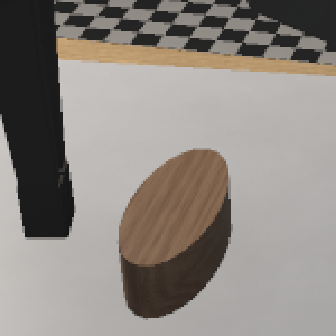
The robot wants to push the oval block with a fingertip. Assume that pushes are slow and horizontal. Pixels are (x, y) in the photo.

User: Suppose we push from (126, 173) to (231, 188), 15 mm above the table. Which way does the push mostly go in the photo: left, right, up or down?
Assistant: right

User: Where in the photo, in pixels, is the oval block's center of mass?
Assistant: (177, 229)

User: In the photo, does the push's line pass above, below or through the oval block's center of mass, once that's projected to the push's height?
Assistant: Above it

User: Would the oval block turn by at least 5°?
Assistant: Yes
